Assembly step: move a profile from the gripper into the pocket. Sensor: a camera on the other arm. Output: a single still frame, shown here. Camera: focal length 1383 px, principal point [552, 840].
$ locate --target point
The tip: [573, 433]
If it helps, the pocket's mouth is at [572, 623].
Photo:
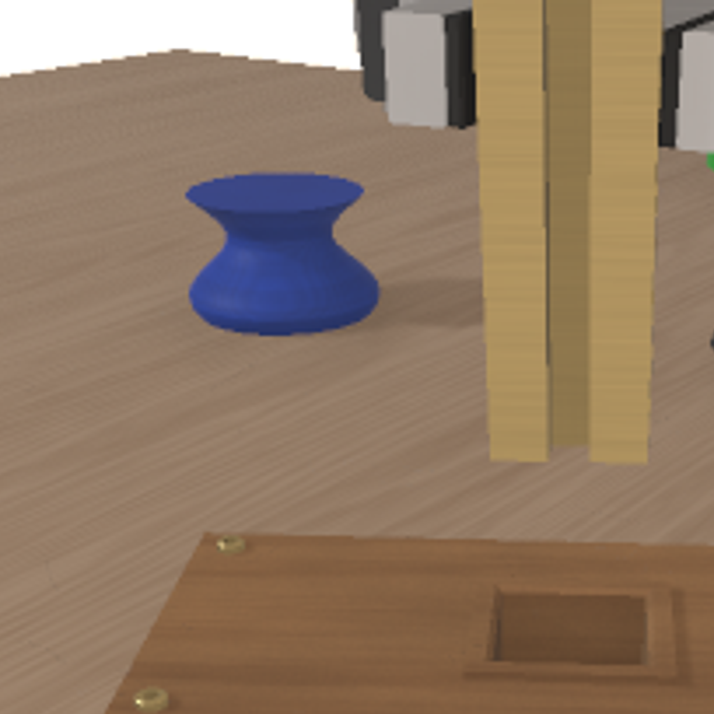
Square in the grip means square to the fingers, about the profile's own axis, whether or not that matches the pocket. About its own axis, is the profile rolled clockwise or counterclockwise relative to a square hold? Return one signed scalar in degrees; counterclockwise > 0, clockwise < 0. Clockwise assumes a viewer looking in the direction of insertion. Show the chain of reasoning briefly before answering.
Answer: Across its tip, its midline runs from [498, 431] to [649, 434]
Square in the fingers, that would run from [504, 423] to [645, 443]
So it's rolled about 18° counterclockwise
Final answer: 18
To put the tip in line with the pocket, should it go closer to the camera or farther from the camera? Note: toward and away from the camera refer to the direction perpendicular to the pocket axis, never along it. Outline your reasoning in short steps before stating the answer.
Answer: Tip at [573, 433], pocket at [572, 623]
Gap along the axis ≈ 26.5 mm
Pushed straight in, it lands at [569, 612]
Its miss has a component of 10.4 px farther from the camera
Scale that way ≈ 3.29 px/mm
Offset = 10.4 / 3.29 = 3.2 mm
Final answer: Closer
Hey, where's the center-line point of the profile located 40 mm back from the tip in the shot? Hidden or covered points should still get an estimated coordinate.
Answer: [573, 94]
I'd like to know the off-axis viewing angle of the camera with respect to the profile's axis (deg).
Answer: 69°
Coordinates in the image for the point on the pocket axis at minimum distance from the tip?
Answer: [576, 442]
